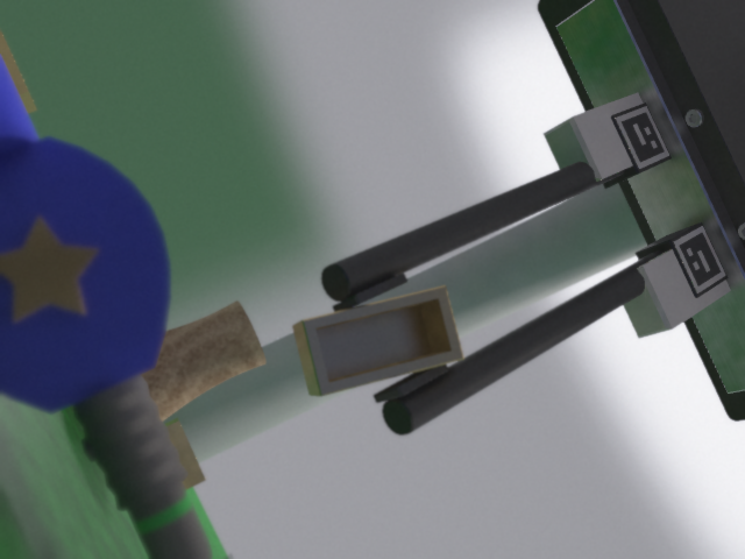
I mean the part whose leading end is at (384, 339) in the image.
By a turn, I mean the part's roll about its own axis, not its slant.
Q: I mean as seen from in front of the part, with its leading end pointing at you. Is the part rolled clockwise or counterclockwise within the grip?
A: clockwise
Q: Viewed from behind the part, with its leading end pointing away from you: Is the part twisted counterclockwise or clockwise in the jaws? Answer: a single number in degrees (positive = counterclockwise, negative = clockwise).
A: 11
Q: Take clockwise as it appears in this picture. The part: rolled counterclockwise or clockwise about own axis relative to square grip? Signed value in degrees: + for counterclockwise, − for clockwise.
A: -11
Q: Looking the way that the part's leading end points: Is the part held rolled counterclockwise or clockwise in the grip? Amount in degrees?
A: 11 degrees counterclockwise
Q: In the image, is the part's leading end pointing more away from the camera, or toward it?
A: toward
